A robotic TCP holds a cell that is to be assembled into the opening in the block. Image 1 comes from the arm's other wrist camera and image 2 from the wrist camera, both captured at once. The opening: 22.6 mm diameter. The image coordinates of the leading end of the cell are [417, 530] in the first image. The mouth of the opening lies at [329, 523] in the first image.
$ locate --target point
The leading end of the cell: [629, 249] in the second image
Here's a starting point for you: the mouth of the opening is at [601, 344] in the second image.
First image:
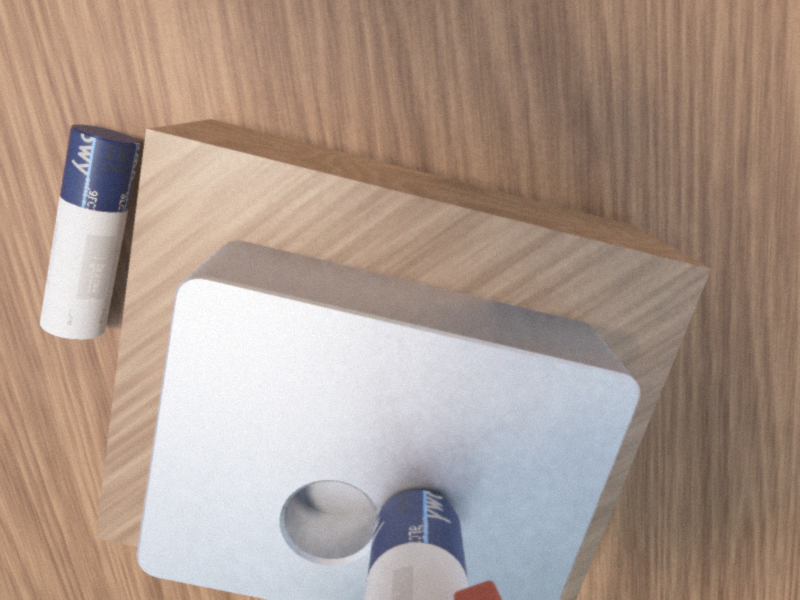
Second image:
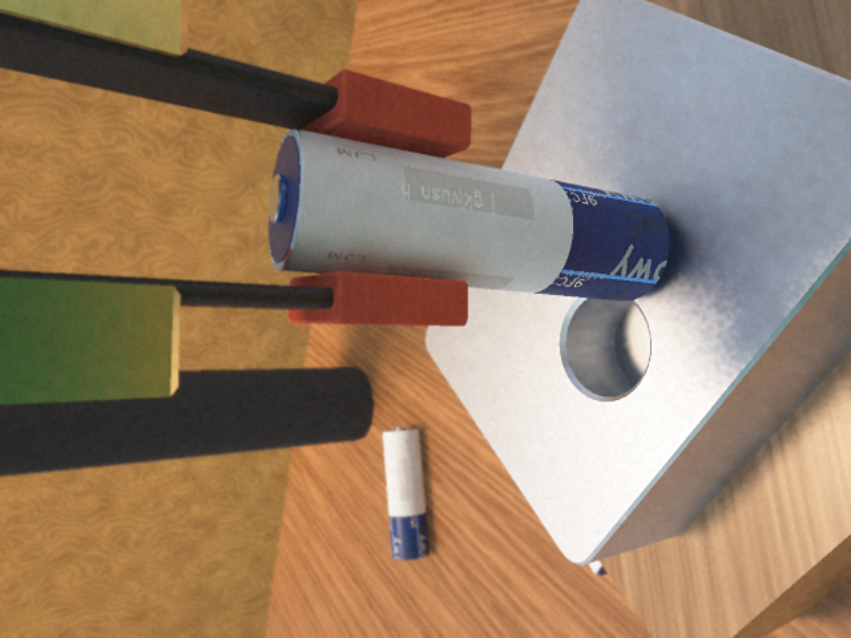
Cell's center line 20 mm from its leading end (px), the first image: [417, 579]
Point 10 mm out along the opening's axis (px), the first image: [325, 551]
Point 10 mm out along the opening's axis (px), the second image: [569, 344]
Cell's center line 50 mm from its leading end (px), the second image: [403, 217]
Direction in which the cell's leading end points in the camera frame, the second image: [0.89, 0.06, 0.45]
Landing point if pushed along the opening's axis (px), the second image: [636, 250]
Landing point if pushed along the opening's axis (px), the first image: [417, 523]
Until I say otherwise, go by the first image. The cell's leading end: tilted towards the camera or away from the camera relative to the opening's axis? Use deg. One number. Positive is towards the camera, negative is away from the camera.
-8
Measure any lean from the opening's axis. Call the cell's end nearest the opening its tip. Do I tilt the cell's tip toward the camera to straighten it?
Yes.
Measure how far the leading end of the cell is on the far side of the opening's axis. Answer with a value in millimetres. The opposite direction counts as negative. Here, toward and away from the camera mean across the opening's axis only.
-1.5
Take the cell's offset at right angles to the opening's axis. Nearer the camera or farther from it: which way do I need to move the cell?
Farther from it.
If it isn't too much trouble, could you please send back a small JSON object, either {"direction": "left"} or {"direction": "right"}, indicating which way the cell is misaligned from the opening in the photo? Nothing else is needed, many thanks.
{"direction": "right"}
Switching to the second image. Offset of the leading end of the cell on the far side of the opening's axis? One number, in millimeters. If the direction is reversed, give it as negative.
-7.0
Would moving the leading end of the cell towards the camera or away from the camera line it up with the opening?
Away
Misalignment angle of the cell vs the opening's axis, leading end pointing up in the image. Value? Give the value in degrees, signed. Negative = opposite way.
-1
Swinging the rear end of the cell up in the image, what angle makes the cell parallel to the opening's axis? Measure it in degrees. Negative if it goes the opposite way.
-1
